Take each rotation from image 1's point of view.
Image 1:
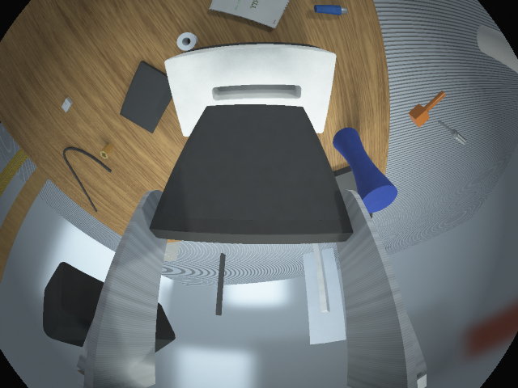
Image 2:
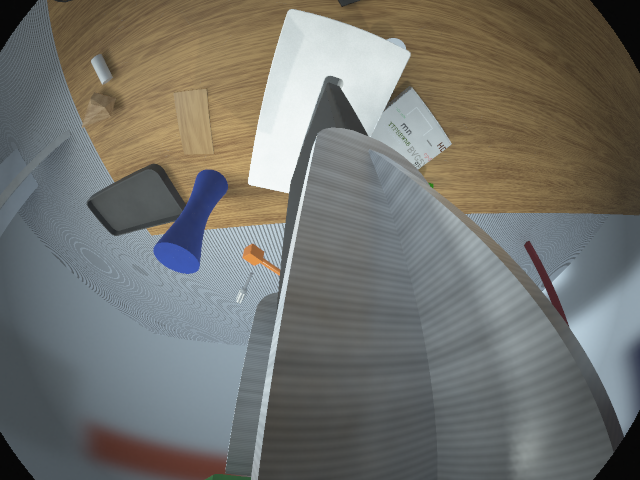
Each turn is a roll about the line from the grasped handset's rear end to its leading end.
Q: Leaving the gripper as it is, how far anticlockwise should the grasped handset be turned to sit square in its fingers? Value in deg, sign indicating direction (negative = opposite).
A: 0
